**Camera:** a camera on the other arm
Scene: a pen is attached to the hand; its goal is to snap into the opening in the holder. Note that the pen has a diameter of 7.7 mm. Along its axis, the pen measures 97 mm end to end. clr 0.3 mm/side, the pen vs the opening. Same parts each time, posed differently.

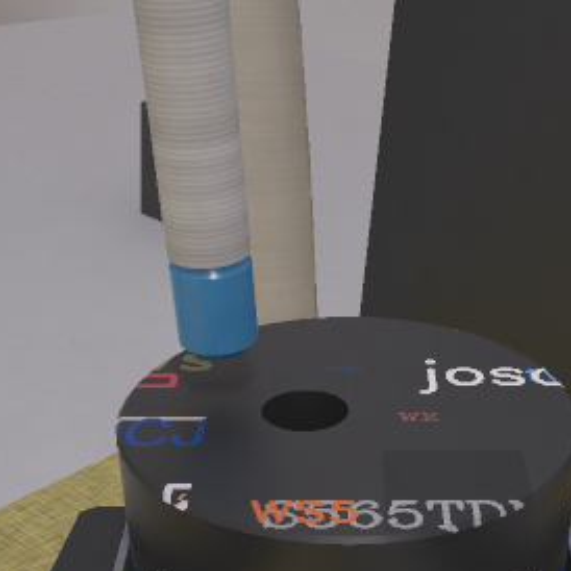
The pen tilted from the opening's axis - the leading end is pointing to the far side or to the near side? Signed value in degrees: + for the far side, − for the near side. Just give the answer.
2
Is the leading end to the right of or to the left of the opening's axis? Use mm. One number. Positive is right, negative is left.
-7.9

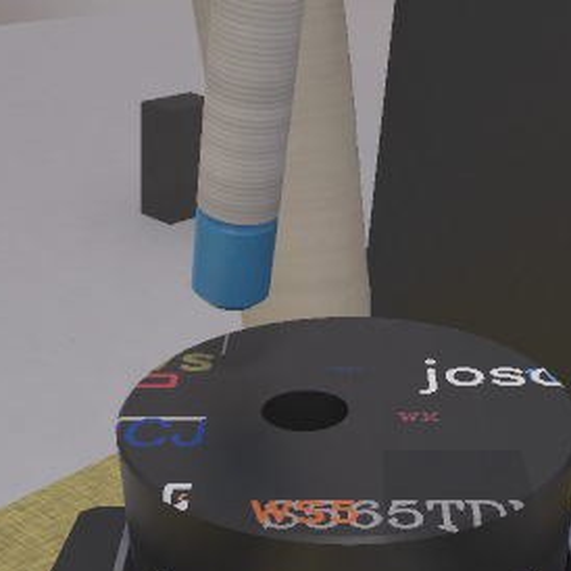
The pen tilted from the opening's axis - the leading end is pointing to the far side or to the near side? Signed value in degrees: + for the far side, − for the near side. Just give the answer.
9
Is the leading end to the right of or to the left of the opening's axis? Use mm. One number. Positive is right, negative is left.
-6.8

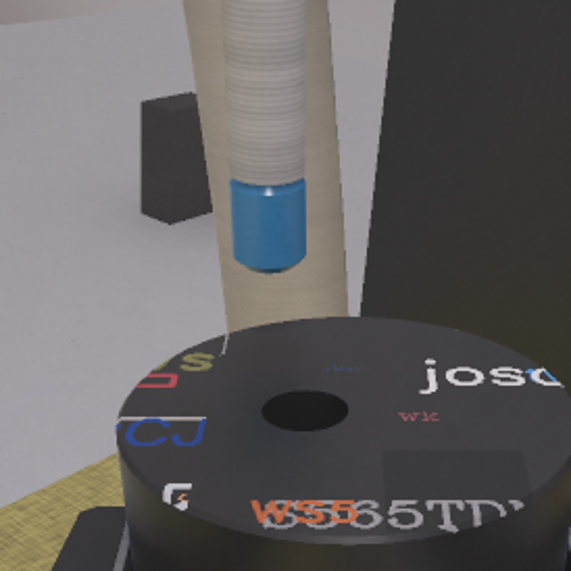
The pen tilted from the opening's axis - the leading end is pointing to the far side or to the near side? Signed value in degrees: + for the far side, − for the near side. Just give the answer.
3
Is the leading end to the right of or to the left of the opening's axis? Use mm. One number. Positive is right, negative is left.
-3.1
